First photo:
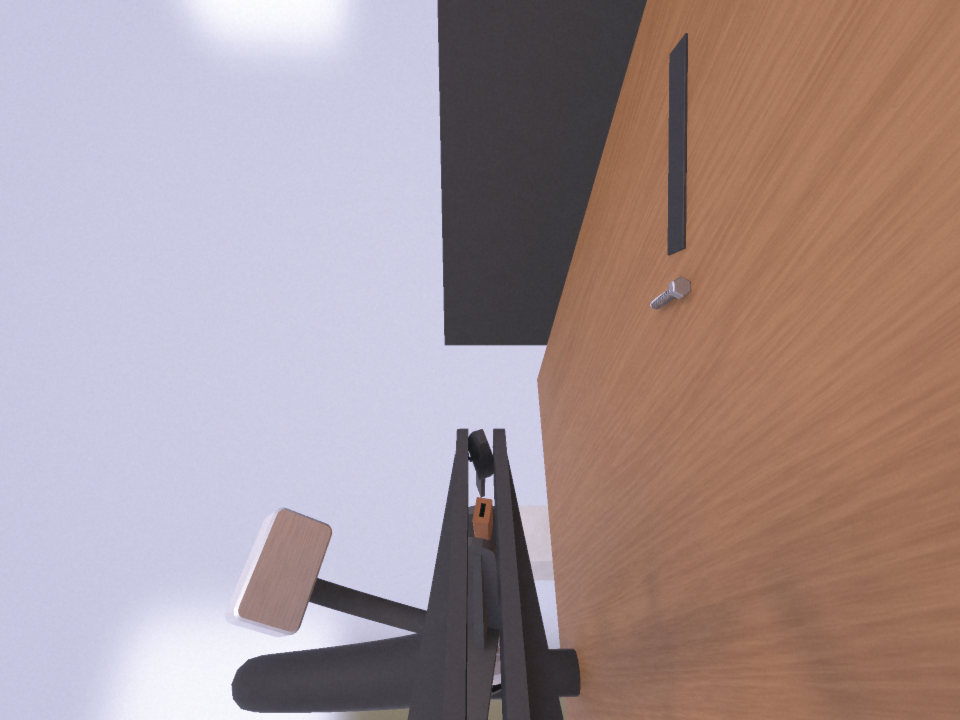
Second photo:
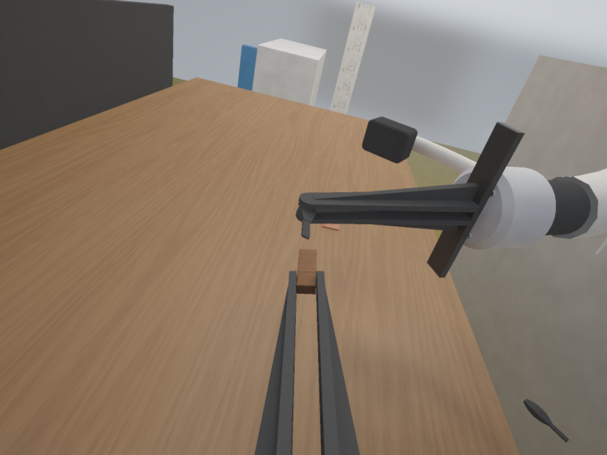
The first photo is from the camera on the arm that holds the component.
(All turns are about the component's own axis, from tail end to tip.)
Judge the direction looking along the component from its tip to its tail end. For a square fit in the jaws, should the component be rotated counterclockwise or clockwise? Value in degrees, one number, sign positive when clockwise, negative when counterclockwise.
-18
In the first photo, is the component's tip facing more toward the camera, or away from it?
away
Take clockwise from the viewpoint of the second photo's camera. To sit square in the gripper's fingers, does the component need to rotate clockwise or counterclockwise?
counterclockwise
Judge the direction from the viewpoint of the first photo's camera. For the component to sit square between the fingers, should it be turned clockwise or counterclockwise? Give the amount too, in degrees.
18 deg clockwise
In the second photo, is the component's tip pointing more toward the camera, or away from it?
toward
